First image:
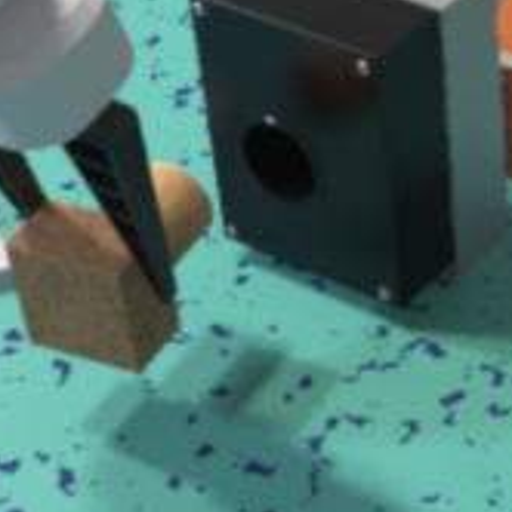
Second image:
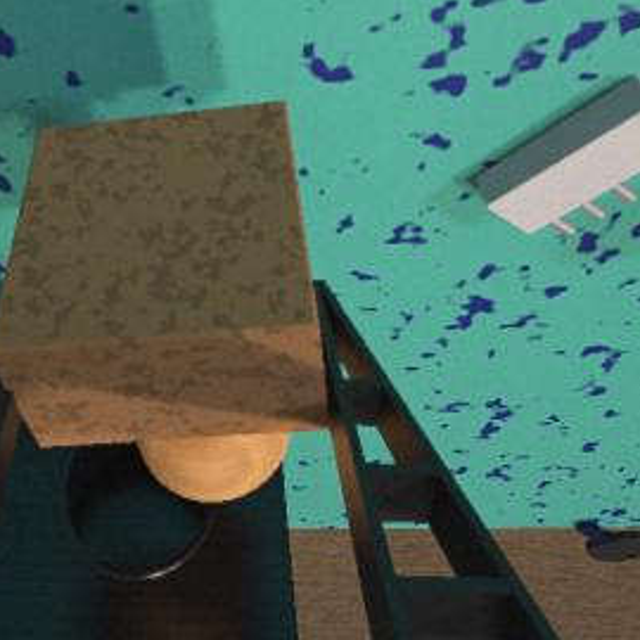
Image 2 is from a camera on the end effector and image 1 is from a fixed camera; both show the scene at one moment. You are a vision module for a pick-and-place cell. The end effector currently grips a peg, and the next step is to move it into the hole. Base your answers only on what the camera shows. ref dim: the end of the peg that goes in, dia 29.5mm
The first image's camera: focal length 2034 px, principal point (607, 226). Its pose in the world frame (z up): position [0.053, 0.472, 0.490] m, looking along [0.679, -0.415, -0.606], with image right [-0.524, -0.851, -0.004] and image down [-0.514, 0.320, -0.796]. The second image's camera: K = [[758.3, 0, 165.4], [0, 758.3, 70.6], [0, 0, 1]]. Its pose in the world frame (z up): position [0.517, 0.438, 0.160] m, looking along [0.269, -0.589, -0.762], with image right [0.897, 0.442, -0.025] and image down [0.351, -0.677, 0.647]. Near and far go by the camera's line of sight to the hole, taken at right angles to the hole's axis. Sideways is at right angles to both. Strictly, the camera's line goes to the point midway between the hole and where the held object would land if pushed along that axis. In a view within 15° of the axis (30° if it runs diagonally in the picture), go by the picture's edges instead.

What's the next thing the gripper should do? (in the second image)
Tilt the peg's tail end 10.3° right, pivoting on its tip. Shift the peg 15.4 mm left and 1.0 mm away from the camera. Then push it straight in.
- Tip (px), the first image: (174, 199)
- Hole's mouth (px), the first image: (278, 163)
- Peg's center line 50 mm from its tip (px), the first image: (89, 291)
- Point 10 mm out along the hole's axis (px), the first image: (259, 178)
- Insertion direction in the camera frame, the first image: [0.53, -0.51, 0.67]
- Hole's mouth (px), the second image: (136, 486)
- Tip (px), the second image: (213, 418)
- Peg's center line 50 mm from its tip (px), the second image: (166, 253)
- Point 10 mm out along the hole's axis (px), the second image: (135, 466)
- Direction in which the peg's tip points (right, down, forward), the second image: [0.18, 0.77, 0.61]
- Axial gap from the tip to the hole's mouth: 34.8 mm
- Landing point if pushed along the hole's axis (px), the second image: (206, 492)
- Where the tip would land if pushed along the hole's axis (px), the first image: (243, 147)
